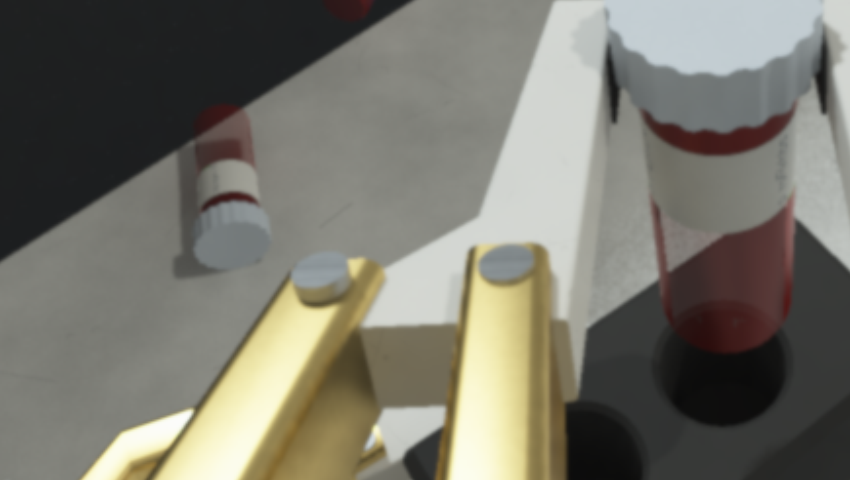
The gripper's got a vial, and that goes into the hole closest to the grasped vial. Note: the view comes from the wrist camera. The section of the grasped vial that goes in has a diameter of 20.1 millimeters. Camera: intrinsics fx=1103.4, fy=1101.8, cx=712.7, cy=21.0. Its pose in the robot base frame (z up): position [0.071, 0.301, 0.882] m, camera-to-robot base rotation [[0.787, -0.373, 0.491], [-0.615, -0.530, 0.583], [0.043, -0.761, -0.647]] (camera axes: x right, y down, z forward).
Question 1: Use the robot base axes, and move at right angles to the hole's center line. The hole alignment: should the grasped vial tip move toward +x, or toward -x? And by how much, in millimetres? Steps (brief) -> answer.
Move to the right ≈ -1.1 mm, along [0.80, -0.59, 0.08]
Move away from the viewer ≈ 1.7 mm, along [0.58, 0.81, 0.07]
x: -1.1 × 0.8 + 1.7 × 0.58 = 0.1 mm
So: +x, 0.1 mm
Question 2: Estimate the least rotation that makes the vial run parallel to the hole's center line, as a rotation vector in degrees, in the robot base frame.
[0, 0, 0]
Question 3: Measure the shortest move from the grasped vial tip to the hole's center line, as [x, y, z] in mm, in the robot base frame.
[0.1, 2.1, 0.0]
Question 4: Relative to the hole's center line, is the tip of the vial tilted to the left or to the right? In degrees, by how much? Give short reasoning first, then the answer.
Tip at [726, 296]
50 mm back along its center line: [717, 79]
If it were straight, that would be at [717, 78]
The difference has a component of 0.0 px to the left
At about 8.13 px/mm, that's 0.0 / 8.13 = 0.0 mm
Its tail end leans asin(0.0 / 50) = 0° that way
So: 0 degrees
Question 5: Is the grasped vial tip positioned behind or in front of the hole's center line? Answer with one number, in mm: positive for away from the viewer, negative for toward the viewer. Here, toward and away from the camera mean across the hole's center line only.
-1.7
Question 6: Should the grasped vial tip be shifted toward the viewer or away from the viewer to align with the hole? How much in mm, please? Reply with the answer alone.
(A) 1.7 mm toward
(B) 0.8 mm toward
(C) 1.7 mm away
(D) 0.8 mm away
C
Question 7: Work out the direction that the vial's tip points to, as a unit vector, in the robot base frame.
[0.10, 0.01, -0.99]
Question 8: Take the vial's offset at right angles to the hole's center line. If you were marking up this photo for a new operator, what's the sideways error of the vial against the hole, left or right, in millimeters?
Right, 1.1 mm
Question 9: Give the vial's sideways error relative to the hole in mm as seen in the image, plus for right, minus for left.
+1.1 mm
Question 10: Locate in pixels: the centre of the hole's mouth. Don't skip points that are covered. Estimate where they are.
[722, 362]
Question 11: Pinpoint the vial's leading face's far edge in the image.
[724, 247]
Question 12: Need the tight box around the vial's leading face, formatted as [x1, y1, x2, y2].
[668, 247, 784, 349]
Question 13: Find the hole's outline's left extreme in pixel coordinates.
[658, 365]
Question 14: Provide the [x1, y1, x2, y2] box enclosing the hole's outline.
[658, 305, 786, 423]
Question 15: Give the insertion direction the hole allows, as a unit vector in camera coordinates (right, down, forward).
[0.03, 0.71, 0.70]
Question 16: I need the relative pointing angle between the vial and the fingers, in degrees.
73 degrees
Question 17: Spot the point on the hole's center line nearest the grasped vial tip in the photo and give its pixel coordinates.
[718, 287]
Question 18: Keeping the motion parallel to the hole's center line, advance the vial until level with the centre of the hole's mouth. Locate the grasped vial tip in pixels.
[729, 371]
